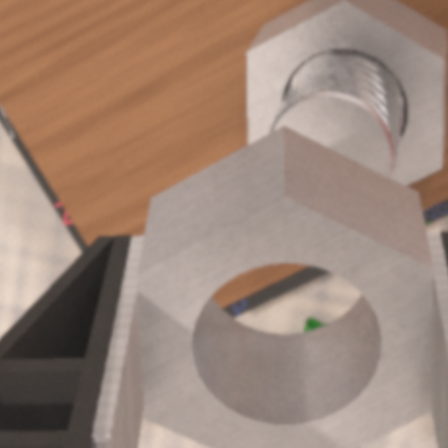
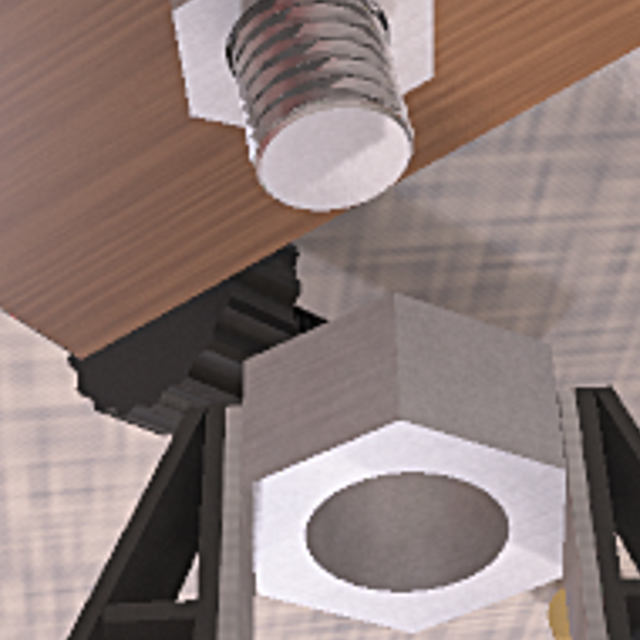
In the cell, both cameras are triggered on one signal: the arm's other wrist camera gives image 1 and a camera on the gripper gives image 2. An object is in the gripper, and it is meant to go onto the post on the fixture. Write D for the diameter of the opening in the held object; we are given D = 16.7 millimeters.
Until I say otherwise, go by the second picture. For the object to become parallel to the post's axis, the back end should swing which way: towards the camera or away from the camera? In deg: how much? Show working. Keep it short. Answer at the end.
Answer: If it were straight, the object would be seen about 57° from end-on
It's seen about 50° from end-on
Its back end leans 57 - 50 = 7° towards the camera, so its leading end points away from the camera
Answer: 7° away
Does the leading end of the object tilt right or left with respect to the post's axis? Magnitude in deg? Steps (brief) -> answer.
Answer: Leading end at (401, 406)
10 mm back along its center line: (405, 499)
If it were straight, that would be at (424, 504)
The difference has a component of 17.3 px left
At about 12.03 px/mm, that's 17.3 / 12.03 = 1.4 mm
Its back end leans asin(1.4 / 10) = 8° that way, so its leading end points right
Answer: 8° right
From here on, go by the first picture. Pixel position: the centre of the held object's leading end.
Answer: (286, 260)
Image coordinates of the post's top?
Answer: (329, 154)
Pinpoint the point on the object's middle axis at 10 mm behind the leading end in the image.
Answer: (286, 321)
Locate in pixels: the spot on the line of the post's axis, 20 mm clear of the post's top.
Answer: (306, 225)
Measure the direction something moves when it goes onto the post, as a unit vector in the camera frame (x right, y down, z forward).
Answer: [0.13, -0.20, 0.97]
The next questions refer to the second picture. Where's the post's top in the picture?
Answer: (335, 160)
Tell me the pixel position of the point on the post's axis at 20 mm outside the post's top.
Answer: (374, 325)
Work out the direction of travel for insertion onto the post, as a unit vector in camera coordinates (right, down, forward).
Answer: [-0.21, -0.78, 0.58]
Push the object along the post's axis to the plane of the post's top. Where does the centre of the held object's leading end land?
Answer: (343, 160)
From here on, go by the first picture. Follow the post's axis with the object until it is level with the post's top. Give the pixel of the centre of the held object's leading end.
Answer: (323, 152)
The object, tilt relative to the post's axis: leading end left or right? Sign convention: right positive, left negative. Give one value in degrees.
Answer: -10
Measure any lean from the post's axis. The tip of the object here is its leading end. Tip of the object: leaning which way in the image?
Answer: Left
